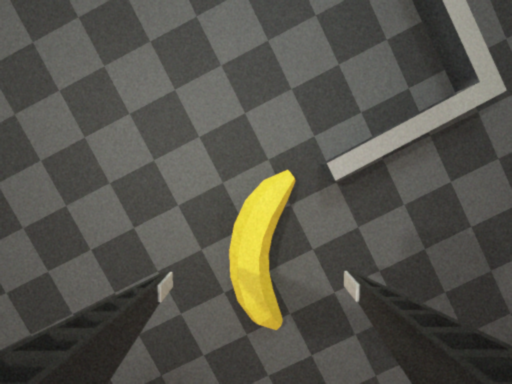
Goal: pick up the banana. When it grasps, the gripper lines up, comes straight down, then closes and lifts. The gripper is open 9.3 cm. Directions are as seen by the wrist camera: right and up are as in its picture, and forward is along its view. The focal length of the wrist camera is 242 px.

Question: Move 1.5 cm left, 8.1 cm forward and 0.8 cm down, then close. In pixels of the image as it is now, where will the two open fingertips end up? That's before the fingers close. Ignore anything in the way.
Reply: (187, 255) and (293, 254)

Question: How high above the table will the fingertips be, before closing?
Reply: 0.9 cm

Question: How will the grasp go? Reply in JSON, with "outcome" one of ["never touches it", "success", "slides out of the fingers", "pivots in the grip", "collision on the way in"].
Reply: {"outcome": "success"}

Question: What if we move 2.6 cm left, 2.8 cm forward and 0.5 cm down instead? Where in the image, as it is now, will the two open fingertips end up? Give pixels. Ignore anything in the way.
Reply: (148, 271) and (288, 270)

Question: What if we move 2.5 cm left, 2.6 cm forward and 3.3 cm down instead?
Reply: (147, 315) and (290, 315)

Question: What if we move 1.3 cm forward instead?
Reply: (180, 271) and (335, 270)

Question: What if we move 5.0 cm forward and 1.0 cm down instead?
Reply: (195, 269) and (319, 268)
